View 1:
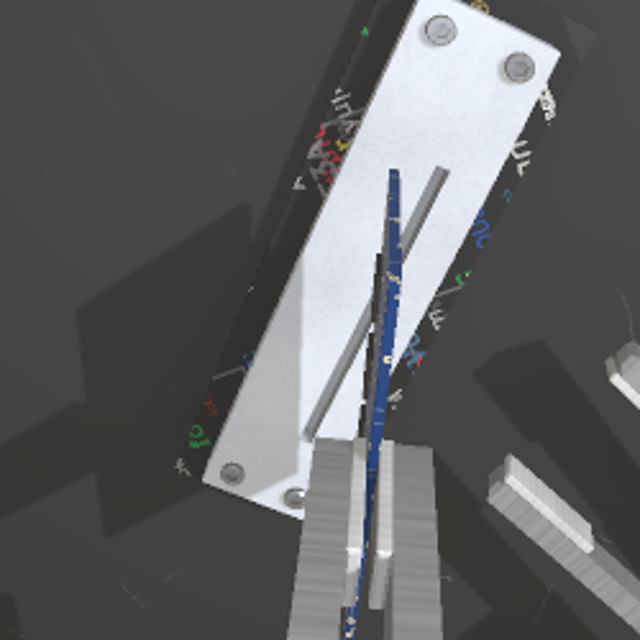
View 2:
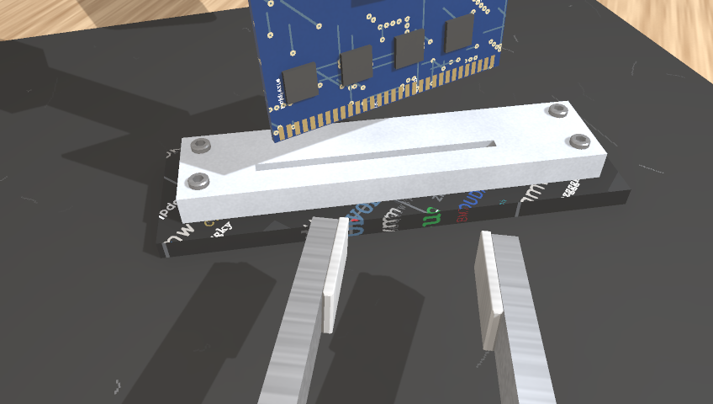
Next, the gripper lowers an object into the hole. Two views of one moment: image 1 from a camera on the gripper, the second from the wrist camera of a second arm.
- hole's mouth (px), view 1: (369, 315)
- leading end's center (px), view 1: (376, 342)
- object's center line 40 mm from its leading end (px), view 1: (369, 488)
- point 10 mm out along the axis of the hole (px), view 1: (367, 339)
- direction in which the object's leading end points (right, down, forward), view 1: [0.11, -0.56, 0.82]
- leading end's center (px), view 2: (392, 100)
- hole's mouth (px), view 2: (377, 155)
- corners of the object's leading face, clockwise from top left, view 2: (276, 138), (491, 64), (495, 67), (279, 142)
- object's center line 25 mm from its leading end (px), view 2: (392, 6)
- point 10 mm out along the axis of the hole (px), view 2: (378, 124)
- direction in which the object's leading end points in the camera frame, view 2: [0.04, 0.72, 0.69]
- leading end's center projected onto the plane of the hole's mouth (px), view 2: (390, 154)
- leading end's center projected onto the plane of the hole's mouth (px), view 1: (377, 301)
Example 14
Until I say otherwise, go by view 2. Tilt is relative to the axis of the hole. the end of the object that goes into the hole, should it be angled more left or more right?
left
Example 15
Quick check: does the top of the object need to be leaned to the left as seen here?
No.
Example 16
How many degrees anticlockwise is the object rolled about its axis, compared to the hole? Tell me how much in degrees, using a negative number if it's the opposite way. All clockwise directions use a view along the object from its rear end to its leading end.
+19
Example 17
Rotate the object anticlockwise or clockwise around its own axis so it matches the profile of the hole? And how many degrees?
clockwise, 19°
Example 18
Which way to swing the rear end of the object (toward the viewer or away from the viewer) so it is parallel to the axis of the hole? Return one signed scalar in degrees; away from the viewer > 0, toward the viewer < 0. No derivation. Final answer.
+1
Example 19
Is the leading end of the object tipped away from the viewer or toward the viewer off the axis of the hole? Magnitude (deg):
away, 1°
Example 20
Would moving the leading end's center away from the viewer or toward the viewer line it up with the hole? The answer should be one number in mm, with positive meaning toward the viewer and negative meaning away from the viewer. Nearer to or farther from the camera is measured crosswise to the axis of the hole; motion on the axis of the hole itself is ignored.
0
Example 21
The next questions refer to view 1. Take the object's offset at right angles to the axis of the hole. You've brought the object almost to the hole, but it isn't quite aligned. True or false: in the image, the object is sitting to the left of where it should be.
False
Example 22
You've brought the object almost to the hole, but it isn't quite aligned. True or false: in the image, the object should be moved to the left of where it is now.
True
